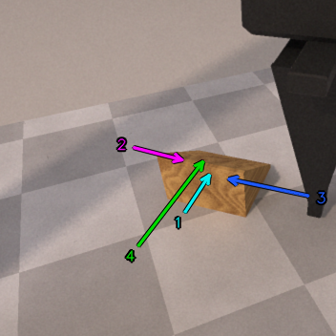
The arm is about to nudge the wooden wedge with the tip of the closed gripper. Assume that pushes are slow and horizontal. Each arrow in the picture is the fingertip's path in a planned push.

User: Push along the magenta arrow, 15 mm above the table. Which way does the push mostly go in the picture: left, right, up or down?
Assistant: right

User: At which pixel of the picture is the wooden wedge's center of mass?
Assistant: (215, 175)

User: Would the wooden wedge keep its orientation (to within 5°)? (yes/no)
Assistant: yes
